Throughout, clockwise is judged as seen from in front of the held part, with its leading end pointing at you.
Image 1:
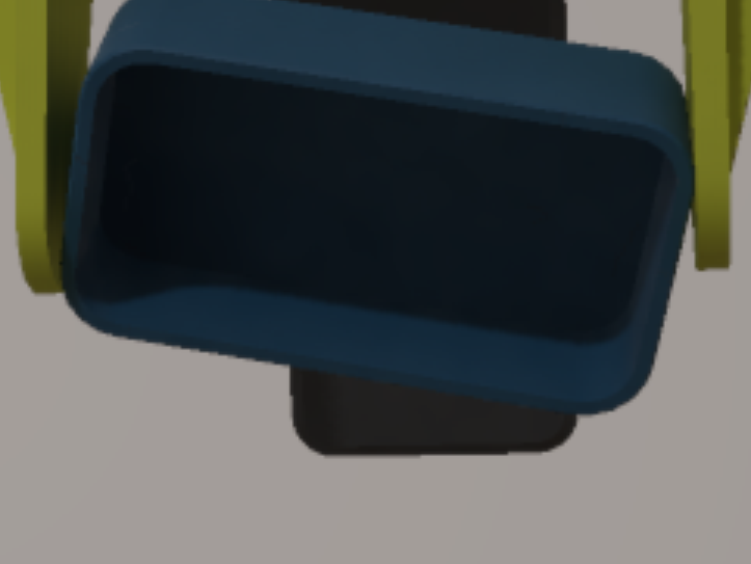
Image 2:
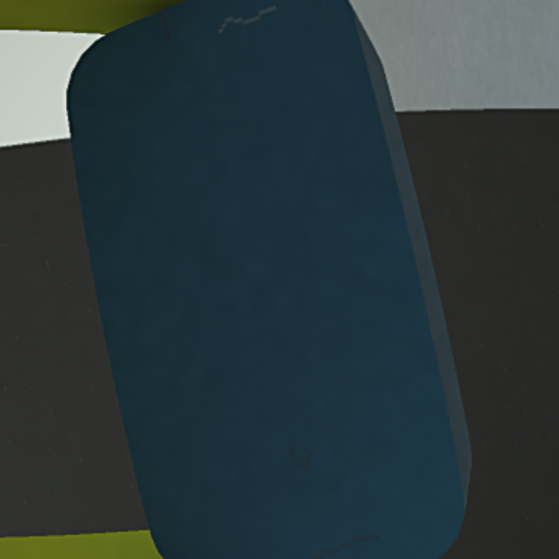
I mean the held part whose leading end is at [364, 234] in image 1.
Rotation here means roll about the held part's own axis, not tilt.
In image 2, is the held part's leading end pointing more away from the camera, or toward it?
away
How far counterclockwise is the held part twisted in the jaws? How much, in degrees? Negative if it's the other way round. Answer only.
-13
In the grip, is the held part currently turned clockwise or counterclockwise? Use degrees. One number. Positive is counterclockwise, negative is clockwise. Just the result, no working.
-13
